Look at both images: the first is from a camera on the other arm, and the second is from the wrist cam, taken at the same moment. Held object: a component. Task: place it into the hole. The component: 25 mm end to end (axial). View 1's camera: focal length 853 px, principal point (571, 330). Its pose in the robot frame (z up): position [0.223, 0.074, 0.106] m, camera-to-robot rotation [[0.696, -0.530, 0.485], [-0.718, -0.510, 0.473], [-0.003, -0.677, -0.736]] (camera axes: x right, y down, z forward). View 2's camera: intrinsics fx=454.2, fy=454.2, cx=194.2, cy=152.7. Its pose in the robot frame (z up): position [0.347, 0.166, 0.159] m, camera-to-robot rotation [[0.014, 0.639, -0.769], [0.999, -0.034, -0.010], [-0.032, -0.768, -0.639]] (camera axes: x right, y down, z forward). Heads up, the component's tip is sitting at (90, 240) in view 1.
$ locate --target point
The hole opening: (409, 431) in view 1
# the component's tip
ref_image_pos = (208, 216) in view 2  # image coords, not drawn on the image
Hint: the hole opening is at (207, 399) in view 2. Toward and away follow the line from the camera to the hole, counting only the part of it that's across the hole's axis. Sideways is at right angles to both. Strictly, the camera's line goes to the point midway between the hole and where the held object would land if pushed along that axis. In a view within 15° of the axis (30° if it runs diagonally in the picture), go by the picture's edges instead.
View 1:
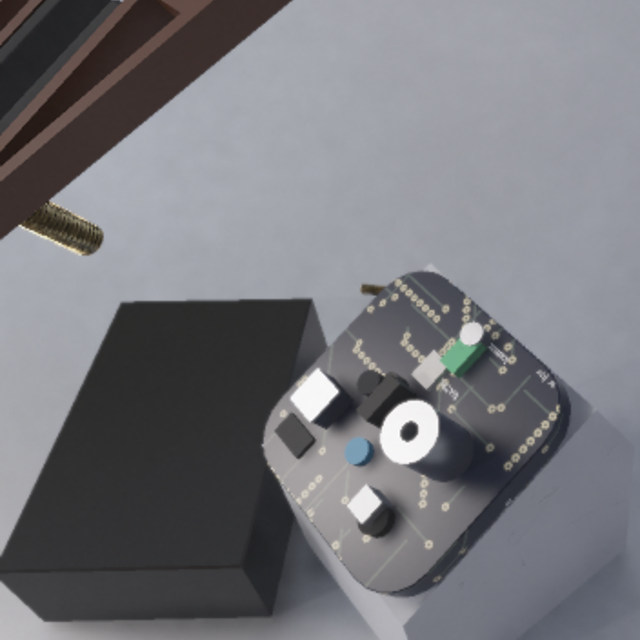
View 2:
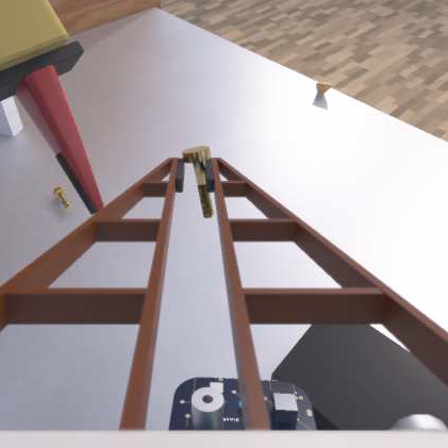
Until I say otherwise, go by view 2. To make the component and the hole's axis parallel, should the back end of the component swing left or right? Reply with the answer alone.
Right
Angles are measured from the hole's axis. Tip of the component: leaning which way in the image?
Right
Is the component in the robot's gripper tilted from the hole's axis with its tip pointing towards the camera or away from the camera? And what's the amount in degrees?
0.8° towards
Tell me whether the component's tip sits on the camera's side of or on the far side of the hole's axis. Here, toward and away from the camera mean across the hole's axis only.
Camera's side
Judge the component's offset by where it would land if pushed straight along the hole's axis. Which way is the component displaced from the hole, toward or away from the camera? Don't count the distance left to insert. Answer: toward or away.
toward
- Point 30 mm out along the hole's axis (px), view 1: (318, 380)
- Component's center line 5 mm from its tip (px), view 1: (57, 224)
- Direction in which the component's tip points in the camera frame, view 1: [0.21, 0.27, 0.94]
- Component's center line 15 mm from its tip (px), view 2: (200, 176)
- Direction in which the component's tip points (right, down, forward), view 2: [0.19, 0.96, 0.20]
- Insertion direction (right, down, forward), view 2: [0.00, 0.97, 0.23]
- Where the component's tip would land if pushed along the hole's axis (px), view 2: (207, 401)
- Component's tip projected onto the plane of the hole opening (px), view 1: (413, 427)
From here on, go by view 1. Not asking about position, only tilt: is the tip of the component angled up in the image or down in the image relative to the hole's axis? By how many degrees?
3.1° up
